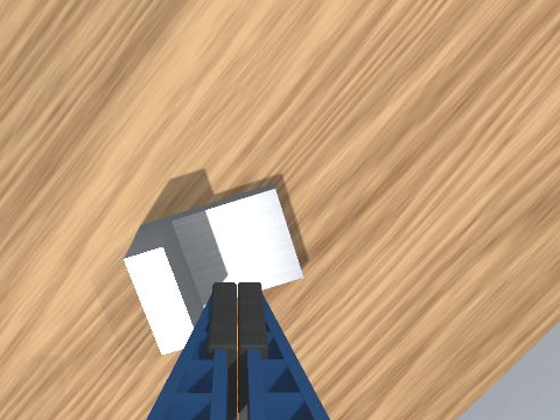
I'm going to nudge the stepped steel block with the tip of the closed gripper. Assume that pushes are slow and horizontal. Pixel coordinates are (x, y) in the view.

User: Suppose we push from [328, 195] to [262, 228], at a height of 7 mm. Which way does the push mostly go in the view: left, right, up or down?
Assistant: left

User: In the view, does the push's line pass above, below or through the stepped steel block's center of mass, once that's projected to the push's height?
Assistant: Through it

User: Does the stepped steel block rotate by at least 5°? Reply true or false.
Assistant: false
